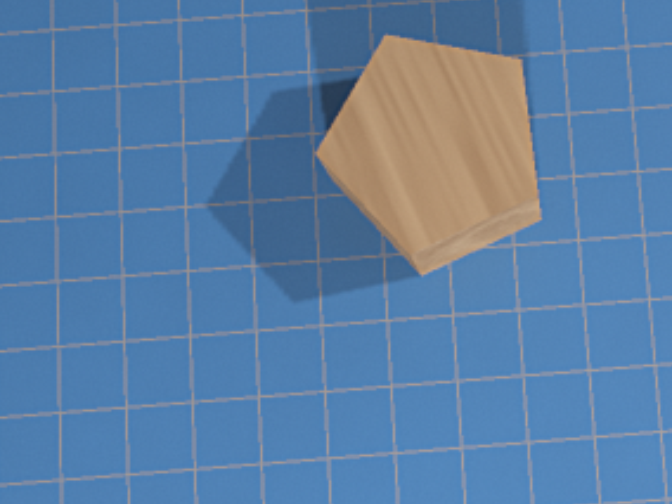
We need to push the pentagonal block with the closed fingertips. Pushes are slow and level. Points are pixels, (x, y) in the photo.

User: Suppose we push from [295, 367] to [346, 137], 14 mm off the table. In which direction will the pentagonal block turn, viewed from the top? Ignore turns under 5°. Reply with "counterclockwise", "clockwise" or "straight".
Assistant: clockwise
